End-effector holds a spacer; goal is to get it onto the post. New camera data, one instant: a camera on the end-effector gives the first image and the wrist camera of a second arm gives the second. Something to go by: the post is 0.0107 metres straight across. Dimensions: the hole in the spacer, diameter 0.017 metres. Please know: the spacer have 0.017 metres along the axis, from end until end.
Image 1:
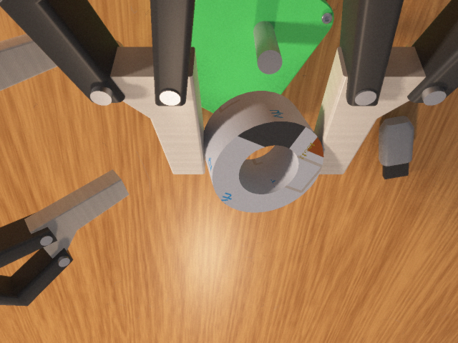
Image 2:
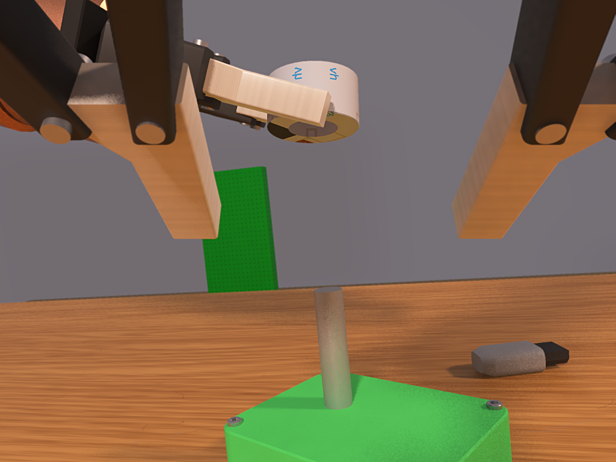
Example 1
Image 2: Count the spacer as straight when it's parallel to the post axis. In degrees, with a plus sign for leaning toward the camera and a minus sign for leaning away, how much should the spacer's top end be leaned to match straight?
+13°

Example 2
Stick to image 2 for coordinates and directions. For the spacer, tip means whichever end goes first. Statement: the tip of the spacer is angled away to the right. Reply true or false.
false

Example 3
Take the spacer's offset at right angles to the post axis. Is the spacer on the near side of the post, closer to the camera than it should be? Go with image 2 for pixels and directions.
Yes

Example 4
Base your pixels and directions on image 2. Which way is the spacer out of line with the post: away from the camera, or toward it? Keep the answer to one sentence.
It is out of line toward the camera.

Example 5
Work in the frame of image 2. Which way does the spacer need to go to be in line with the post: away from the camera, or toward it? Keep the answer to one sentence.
It needs to go away from the camera.
